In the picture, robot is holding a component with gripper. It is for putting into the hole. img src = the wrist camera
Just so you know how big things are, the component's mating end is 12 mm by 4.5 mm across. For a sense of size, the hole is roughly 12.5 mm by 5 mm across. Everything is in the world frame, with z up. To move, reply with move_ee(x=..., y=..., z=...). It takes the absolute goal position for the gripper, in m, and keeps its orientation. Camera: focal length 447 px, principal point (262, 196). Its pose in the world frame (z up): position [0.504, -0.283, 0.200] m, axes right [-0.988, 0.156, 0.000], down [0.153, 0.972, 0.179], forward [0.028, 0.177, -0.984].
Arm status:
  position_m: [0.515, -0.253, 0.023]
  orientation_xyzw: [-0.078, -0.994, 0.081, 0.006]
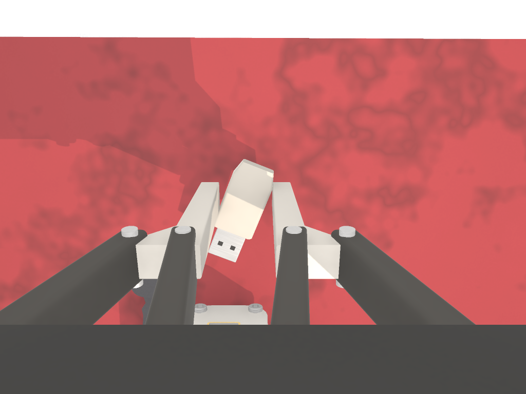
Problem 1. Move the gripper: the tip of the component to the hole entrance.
move_ee(x=0.520, y=-0.222, z=0.023)
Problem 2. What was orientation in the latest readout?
[-0.078, -0.994, 0.081, 0.006]
